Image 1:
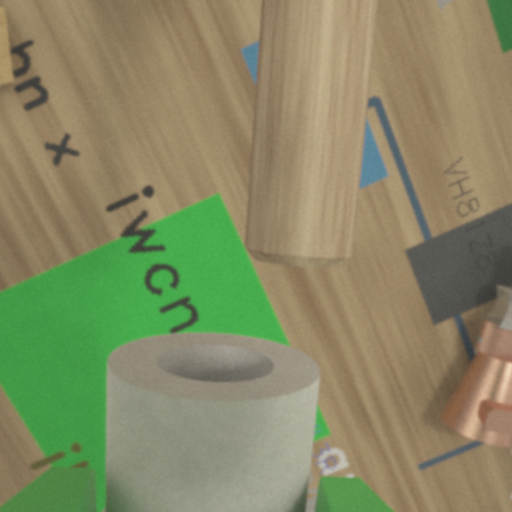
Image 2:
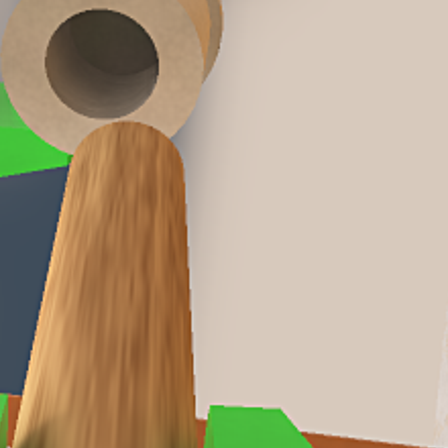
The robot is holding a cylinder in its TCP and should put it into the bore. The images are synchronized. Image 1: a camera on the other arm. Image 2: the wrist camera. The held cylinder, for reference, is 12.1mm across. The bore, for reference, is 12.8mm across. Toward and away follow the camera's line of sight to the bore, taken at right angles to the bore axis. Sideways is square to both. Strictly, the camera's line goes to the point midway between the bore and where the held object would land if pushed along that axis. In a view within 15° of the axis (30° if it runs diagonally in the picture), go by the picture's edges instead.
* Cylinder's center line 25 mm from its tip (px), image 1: (317, 24)
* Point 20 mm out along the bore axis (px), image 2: (77, 116)
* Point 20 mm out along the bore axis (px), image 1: (226, 173)
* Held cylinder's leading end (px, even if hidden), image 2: (127, 171)
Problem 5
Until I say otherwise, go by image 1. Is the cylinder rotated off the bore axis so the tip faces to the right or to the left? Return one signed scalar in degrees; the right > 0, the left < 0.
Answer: 0
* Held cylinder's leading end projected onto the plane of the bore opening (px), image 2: (137, 140)
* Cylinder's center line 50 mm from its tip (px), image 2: (108, 419)
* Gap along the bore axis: 10.7 mm
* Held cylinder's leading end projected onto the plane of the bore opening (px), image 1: (289, 353)
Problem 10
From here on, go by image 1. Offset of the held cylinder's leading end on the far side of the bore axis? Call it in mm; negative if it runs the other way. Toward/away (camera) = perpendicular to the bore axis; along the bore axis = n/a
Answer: 5.0
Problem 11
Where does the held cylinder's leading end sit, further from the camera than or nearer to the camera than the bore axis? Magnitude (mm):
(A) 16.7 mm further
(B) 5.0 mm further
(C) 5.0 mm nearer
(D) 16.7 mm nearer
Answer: B
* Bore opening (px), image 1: (215, 362)
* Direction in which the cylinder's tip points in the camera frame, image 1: [-0.08, 0.98, 0.20]
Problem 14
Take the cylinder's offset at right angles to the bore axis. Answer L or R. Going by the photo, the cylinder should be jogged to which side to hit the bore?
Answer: L
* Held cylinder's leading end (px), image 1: (297, 262)
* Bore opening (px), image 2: (102, 65)
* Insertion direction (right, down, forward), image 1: [-0.09, 0.96, 0.27]
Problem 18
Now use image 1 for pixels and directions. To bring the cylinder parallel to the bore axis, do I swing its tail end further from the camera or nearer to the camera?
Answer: Nearer
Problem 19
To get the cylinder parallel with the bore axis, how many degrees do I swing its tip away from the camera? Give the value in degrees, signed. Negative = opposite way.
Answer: 4
